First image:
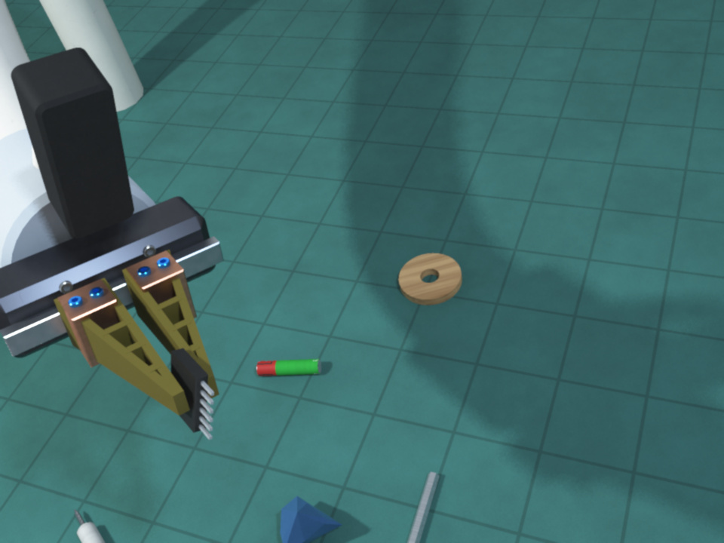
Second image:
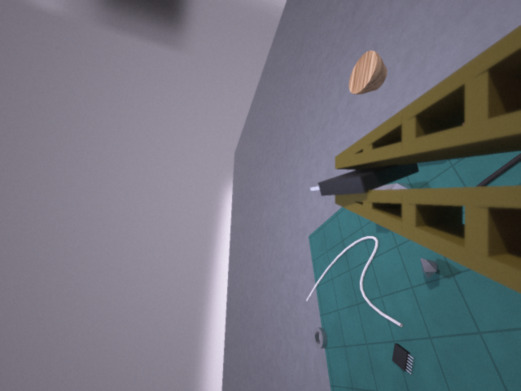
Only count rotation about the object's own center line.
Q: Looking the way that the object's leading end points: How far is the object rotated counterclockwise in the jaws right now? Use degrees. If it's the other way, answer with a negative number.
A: 17
